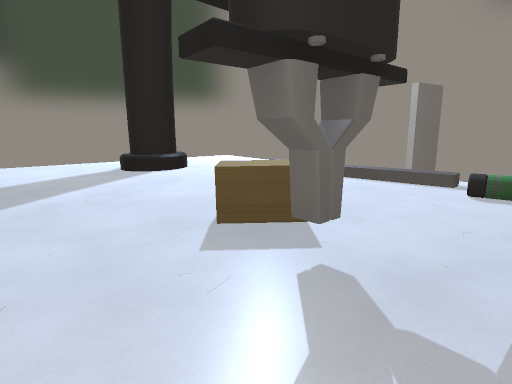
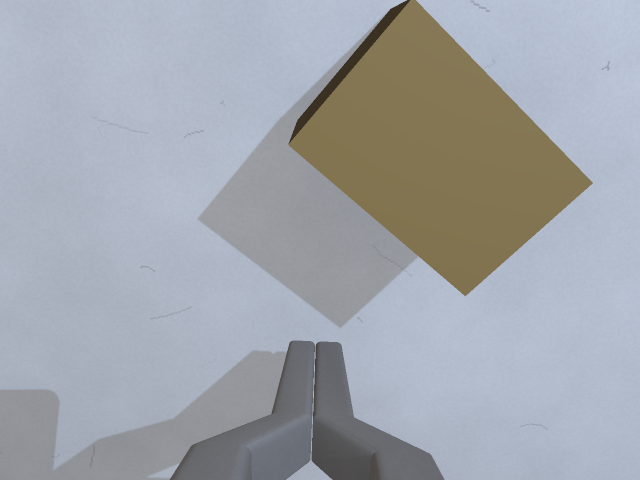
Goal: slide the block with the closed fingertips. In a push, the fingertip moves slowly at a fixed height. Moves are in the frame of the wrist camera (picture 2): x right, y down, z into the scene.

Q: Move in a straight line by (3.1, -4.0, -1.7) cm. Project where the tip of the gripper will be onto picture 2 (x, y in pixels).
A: (449, 207)

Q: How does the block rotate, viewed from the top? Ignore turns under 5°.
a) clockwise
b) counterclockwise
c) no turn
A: b
